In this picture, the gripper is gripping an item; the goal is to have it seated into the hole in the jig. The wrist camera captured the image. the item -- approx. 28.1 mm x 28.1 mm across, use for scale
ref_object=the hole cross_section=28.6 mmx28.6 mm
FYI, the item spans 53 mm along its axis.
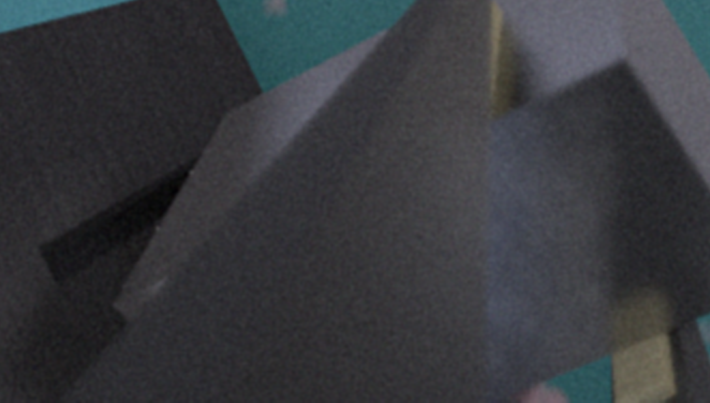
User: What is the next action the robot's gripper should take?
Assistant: Turn the item 22 degrees clockwise, as seen from its rear end. Then guide it straight in.

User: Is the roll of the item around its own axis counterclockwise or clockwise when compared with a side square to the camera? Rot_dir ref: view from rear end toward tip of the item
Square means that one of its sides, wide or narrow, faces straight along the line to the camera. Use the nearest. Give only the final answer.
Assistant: counterclockwise

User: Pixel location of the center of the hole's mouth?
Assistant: [203, 307]

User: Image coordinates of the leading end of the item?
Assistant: [258, 281]

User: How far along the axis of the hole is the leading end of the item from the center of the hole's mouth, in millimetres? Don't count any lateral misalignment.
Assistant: 8 mm

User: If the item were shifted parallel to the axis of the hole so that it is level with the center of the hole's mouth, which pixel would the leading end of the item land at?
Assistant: [205, 307]

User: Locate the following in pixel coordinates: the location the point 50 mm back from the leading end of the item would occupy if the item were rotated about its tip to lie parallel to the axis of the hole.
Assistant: [650, 87]

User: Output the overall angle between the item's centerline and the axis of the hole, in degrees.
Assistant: 1 degree
